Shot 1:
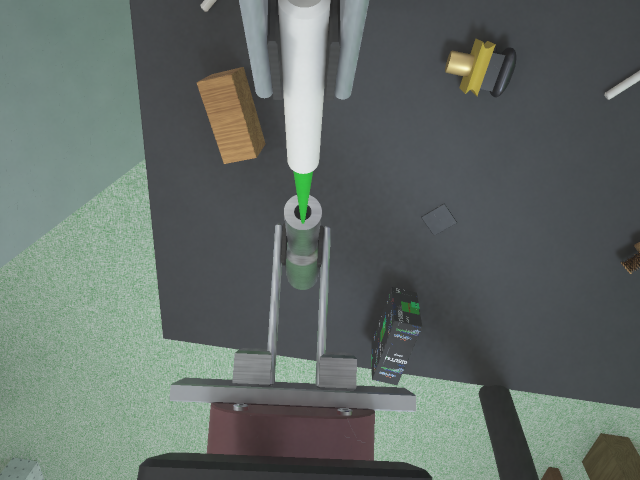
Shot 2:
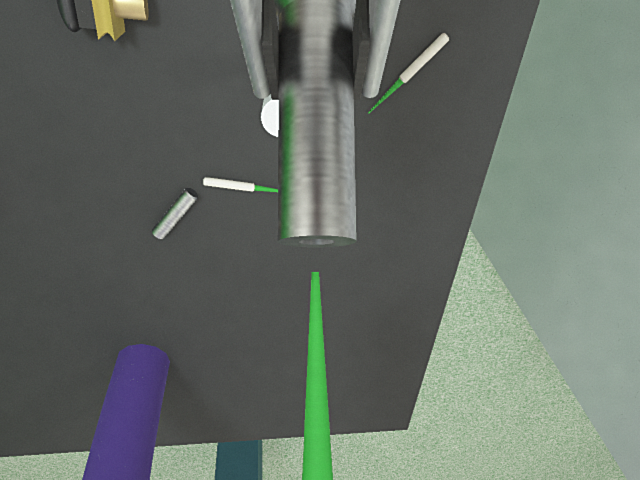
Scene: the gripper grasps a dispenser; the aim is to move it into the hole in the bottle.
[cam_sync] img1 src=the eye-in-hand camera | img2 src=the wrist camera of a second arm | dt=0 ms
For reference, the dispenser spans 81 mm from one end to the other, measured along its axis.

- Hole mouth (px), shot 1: [302, 211]
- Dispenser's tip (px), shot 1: [302, 222]
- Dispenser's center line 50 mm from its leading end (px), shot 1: [303, 126]
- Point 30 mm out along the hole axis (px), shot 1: [303, 174]
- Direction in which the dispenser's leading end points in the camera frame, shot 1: [-0.03, 0.32, 0.95]
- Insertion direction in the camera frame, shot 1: [-0.03, 0.23, 0.97]
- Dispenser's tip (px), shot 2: [315, 272]
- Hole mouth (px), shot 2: [317, 241]
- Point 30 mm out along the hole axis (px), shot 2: [318, 443]
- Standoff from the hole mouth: 5.1 mm
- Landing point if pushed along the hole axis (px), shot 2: [315, 236]
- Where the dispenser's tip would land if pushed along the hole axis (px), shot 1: [302, 227]
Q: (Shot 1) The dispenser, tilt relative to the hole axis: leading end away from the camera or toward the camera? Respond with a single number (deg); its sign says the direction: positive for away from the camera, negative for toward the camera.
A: -5
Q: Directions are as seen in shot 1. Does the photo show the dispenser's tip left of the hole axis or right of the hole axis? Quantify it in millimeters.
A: 0.0 mm
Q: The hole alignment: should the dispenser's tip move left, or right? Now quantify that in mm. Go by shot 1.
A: 0.0 mm
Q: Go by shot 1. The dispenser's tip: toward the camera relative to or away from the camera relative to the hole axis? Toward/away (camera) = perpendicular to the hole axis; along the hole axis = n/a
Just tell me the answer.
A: Toward
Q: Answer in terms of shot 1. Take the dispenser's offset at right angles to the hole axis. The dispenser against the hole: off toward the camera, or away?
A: toward the camera
